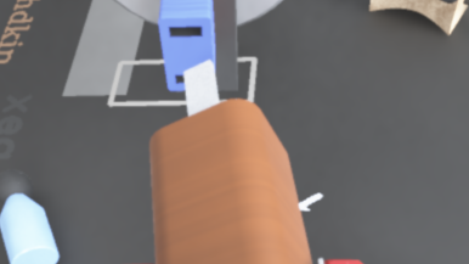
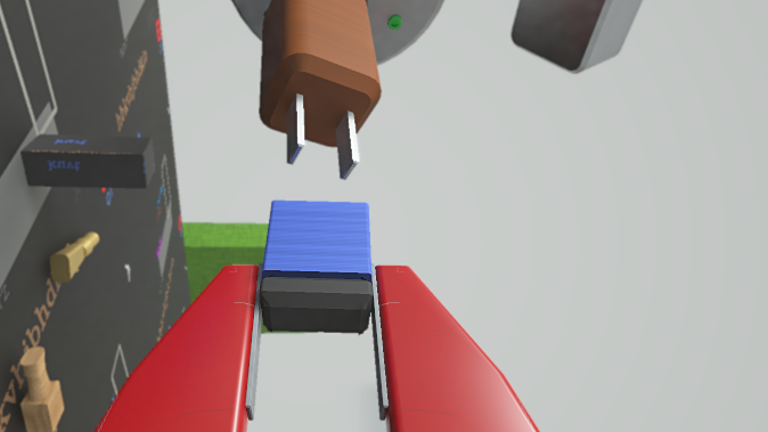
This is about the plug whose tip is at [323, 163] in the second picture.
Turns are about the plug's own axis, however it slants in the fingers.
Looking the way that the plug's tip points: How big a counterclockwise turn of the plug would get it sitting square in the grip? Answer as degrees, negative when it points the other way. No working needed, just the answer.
-24

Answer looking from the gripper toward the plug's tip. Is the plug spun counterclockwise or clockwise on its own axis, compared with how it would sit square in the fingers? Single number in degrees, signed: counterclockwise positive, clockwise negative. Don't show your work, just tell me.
24
